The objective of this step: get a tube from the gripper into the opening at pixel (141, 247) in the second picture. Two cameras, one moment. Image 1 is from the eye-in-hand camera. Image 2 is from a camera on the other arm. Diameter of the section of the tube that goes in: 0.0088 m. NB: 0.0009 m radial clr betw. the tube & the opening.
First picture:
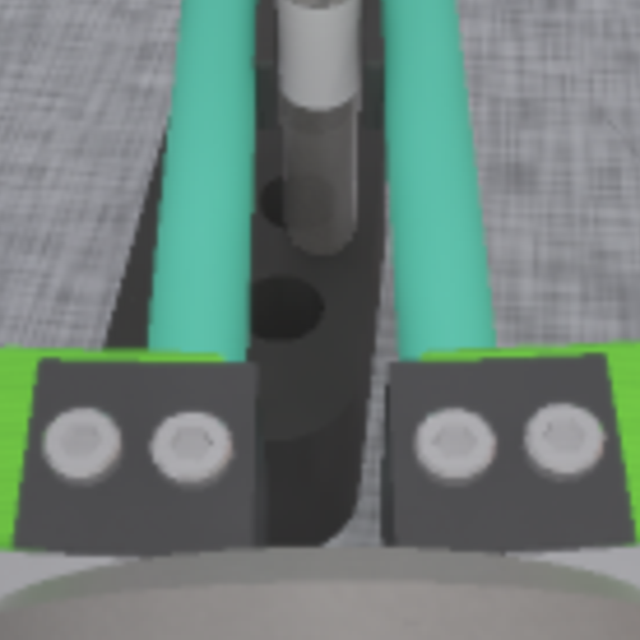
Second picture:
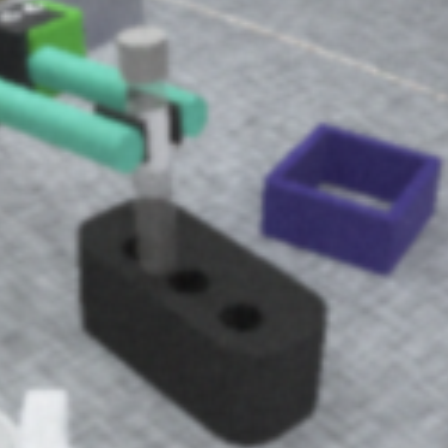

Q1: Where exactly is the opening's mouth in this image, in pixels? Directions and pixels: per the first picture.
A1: (280, 307)
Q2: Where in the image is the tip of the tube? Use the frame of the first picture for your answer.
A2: (321, 241)
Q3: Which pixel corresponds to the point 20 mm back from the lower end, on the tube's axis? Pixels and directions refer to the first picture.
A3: (320, 138)
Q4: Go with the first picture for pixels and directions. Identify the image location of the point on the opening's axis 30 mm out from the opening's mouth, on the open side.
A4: (269, 133)
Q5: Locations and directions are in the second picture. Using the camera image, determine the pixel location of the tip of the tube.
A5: (158, 273)
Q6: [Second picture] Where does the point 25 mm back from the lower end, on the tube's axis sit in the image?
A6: (152, 182)
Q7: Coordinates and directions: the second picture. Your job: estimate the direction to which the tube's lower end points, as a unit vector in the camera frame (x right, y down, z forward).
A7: [0.08, 0.84, 0.54]
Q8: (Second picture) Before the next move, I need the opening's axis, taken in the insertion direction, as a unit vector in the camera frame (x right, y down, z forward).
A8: [0.02, 0.81, 0.58]
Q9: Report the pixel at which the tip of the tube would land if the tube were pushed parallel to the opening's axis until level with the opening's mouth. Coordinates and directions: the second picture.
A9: (158, 274)
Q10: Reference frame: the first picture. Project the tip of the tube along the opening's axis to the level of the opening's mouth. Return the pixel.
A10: (321, 242)
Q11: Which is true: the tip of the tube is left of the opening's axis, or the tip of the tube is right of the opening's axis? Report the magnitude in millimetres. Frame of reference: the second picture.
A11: 4.3 mm right
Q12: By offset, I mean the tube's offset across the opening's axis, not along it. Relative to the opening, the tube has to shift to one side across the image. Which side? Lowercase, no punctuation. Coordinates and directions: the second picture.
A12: left
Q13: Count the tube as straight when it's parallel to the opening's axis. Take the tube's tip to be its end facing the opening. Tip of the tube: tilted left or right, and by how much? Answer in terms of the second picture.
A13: Right by 4°
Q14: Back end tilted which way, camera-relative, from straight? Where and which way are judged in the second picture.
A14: Away from the camera.
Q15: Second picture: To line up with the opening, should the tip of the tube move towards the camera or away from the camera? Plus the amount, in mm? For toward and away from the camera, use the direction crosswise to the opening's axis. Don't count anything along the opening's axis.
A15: 11.1 mm away
